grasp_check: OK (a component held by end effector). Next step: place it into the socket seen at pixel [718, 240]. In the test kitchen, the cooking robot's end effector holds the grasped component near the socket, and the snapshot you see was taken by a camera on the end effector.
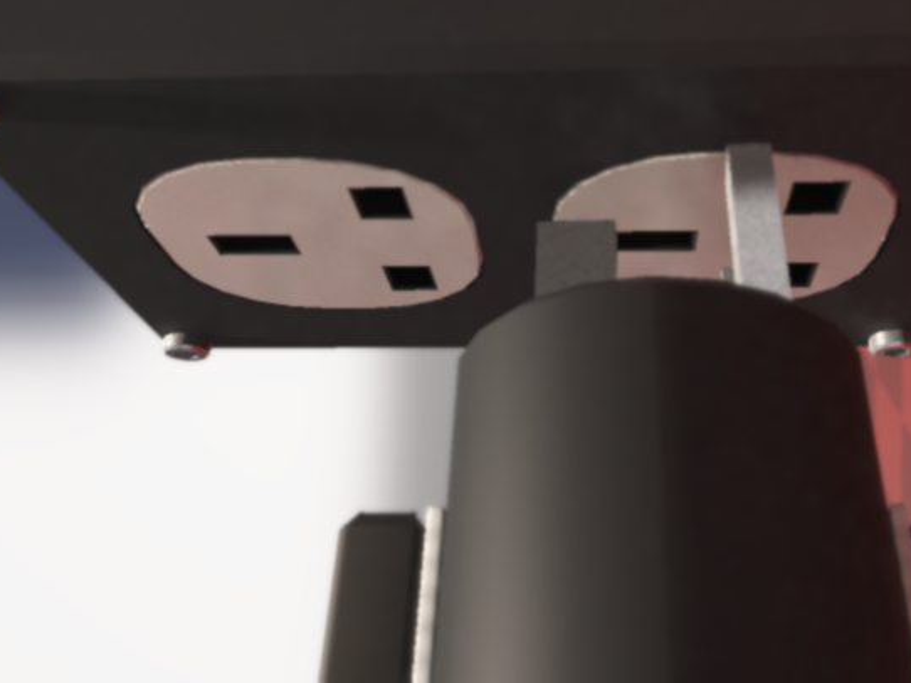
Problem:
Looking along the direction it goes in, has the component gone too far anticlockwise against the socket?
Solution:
Yes

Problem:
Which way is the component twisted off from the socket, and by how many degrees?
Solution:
Counterclockwise, 3°

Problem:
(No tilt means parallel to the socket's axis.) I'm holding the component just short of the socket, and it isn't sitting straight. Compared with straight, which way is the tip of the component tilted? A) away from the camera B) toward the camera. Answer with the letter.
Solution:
A

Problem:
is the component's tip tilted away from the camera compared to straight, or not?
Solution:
yes

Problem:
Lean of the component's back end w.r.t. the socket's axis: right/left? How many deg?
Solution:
0 degrees

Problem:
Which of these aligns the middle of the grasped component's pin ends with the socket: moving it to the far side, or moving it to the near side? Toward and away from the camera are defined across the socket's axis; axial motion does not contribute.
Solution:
Far side

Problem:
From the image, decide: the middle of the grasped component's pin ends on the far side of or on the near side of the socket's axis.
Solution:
Near side
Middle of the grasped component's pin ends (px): x=650, y=225
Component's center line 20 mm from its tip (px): x=658, y=411
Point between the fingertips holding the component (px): x=663, y=537
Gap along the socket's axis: 4.4 mm
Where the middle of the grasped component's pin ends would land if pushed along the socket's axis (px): x=648, y=187
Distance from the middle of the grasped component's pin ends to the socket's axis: 16.5 mm
